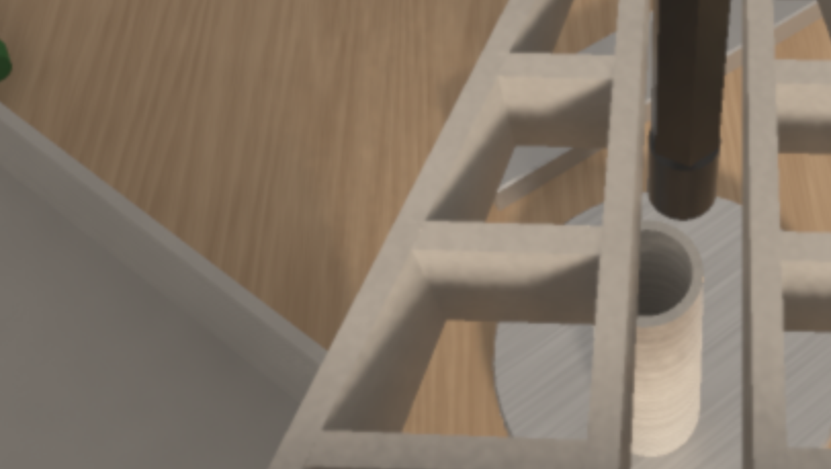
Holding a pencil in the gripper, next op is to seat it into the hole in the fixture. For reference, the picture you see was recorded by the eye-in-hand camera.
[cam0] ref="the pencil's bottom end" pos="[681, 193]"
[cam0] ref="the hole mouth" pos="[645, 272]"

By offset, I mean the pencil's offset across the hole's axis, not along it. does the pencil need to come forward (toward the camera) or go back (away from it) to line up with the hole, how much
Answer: back, 7.9 mm
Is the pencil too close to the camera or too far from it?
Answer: Too close
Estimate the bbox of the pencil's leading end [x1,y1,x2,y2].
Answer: [654, 170, 709, 218]
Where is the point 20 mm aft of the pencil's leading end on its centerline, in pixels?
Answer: [685, 110]
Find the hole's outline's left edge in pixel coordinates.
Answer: [598, 272]
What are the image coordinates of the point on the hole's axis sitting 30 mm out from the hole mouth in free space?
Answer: [642, 174]
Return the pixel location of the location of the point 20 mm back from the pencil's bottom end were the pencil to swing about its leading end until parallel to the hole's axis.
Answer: [682, 112]
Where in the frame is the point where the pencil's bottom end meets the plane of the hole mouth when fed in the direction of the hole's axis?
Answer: [681, 316]
